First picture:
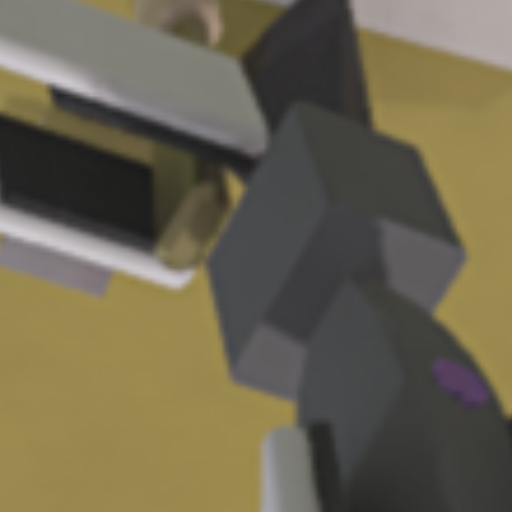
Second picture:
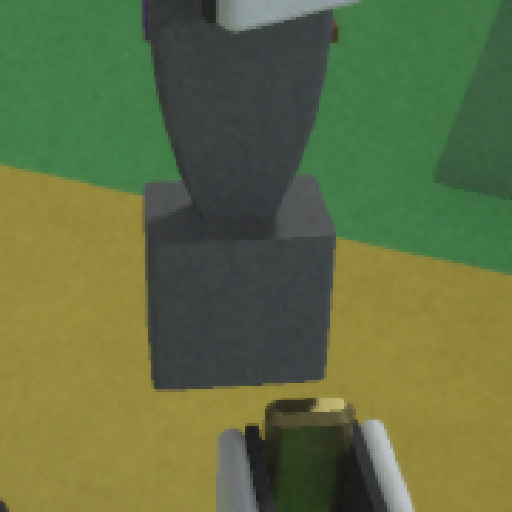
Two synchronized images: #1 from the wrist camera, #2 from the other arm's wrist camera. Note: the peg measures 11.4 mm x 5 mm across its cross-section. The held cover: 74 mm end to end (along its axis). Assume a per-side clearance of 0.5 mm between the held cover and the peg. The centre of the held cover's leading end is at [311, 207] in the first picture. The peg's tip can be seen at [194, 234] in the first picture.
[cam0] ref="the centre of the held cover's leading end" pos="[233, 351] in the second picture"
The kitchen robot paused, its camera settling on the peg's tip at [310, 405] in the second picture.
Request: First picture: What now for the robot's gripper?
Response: Tilt the held cover's rear end 4° left and 2° to the near side, pivoting on its leading end. Roll it 2° clockwise, as seen from its rear end. Shift the held cover 12.5 mm left and 1.9 mm to the far side. Then push it straight on.
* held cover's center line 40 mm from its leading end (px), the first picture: [388, 438]
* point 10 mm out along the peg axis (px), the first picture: [198, 282]
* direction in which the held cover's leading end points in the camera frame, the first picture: [-0.09, -0.40, 0.91]
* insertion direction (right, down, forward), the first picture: [-0.01, -0.38, 0.93]
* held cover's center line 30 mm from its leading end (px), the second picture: [237, 138]
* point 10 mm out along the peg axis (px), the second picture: [316, 342]
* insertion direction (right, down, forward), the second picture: [0.04, 0.86, 0.51]
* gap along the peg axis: 1.4 mm
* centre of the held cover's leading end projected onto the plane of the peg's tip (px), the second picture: [233, 359]
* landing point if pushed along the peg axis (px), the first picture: [310, 201]

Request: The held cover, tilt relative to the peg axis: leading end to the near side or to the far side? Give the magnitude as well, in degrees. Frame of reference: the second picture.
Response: near side, 4°

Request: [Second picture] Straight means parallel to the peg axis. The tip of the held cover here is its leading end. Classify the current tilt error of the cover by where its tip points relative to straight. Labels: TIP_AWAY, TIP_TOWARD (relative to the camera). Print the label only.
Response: TIP_TOWARD
